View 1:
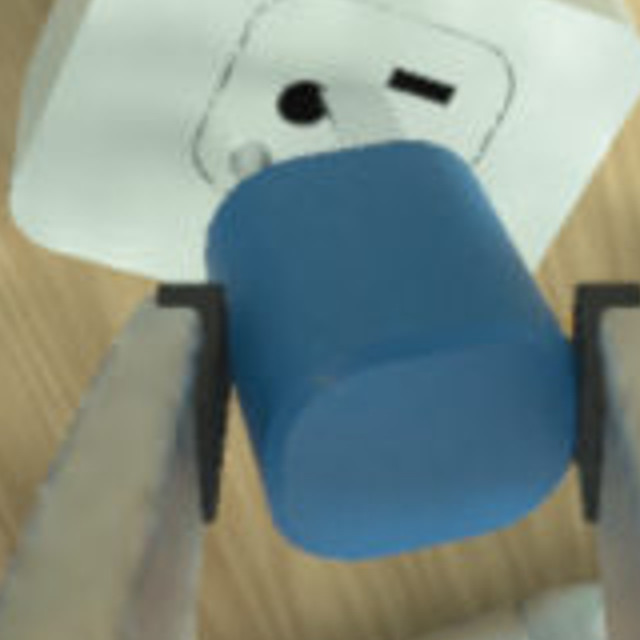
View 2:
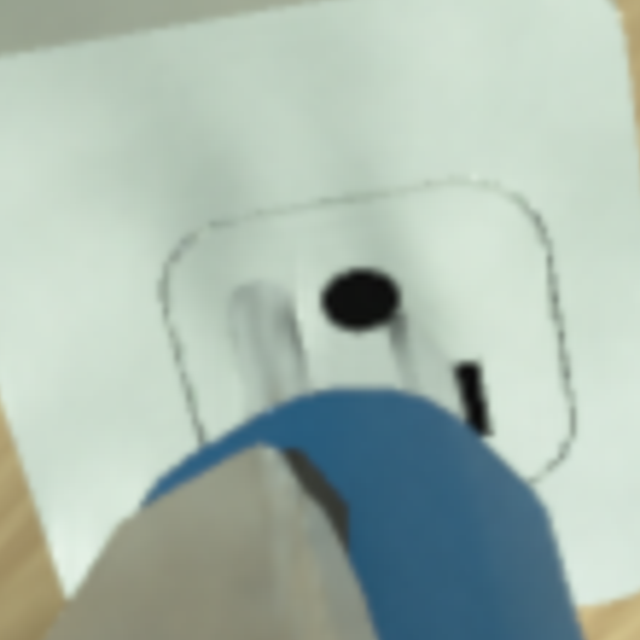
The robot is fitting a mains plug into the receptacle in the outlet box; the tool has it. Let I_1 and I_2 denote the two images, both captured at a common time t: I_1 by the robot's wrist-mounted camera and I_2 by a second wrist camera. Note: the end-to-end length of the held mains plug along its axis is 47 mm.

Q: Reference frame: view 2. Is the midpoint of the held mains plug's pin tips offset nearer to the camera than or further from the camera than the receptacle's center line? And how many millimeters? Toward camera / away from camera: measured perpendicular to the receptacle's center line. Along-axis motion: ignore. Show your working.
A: View 2: tip at x=305, y=342, receptacle at x=373, y=362
View 1: tip at x=303, y=148, receptacle at x=354, y=119
Let g be the gap along the axis, d the offset away from view 2's camera, and s the offset to the right in view 2
s ≈ -4.8 mm
In view 2 it looks -2.0 mm out along the axis: 0.64 g + 0.77 d + 0.02 s = -2.0
In view 1 it looks -5.9 mm across the axis (right is positive): 0.78 d + 0.62 s = -5.9
Solving: g = 1.5 mm, d = -3.7 mm
=> 3.7 mm nearer

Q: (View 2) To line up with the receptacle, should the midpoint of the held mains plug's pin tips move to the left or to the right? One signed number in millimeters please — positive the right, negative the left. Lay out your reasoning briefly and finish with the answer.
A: Tip at x=305, y=342, receptacle at x=373, y=362
Gap along the axis ≈ 1.5 mm
Pushed straight in, it lands at x=304, y=329
Its miss has a component of 65.7 px to the left
Scale that way ≈ 13.69 px/mm
Offset = 65.7 / 13.69 = 4.8 mm
=> 4.8

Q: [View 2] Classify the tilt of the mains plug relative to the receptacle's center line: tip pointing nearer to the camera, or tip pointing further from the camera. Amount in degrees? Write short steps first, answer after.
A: Tip at x=305, y=342
10 mm back along its center line: x=326, y=444
If it were straight, that would be at x=312, y=433
The difference has a component of 14.2 px further from the camera
At about 10.98 px/mm, that's 14.2 / 10.98 = 1.3 mm
Its rear end leans asin(1.3 / 10) = 7° that way, so its tip points nearer to the camera
=> 7 deg nearer

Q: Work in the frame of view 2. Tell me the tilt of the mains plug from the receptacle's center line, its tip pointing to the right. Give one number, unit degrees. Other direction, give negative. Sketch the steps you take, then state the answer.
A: Tip at x=305, y=342
10 mm back along its center line: x=326, y=444
If it were straight, that would be at x=312, y=433
The difference has a component of 13.4 px to the right
At about 14.5 px/mm, that's 13.4 / 14.5 = 0.9 mm
Its rear end leans asin(0.9 / 10) = 5° that way, so its tip points to the left
=> -5

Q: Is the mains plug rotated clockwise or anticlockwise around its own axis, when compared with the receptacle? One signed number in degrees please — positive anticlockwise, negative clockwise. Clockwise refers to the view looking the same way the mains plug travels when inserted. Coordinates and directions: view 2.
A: 25

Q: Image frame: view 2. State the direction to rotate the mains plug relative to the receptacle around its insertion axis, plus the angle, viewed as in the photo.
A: clockwise, 25°
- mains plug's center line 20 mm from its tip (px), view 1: x=350, y=259
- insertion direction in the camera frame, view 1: [-0.12, -0.48, 0.87]
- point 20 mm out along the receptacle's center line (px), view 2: x=393, y=551
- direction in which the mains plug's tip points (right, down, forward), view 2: [-0.17, -0.66, 0.73]
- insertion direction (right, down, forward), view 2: [-0.08, -0.57, 0.82]
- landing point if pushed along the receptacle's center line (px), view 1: x=302, y=140
